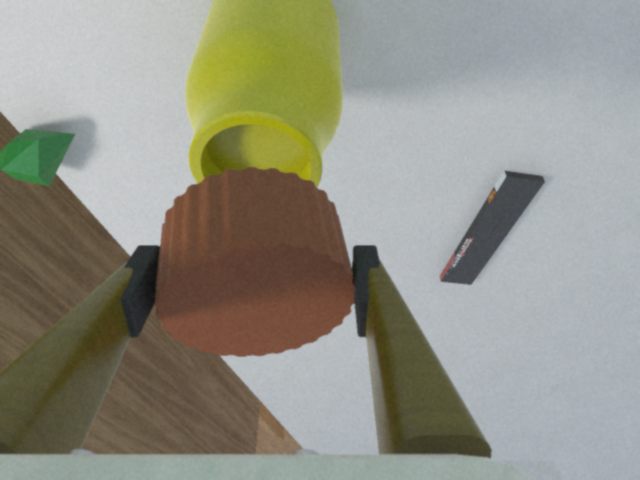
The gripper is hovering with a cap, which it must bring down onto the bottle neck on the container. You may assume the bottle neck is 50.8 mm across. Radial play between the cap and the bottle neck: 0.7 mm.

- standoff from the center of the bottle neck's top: 34.6 mm

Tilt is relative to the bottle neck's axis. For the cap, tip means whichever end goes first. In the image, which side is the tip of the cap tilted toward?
Left

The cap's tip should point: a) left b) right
b
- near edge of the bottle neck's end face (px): [262, 116]
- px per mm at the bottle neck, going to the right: 2.7
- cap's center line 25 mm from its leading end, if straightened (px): [245, 298]

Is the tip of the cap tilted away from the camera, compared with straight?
Yes

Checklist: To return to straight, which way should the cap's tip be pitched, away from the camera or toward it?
The tip should be pitched 2° toward the camera.
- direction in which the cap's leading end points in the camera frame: [-0.15, -0.75, 0.65]

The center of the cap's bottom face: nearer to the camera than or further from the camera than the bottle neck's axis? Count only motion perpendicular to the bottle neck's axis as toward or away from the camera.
nearer
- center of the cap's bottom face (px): [253, 234]
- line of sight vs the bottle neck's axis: 41°
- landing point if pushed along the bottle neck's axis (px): [262, 166]
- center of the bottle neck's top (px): [256, 170]
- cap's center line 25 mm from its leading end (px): [258, 297]
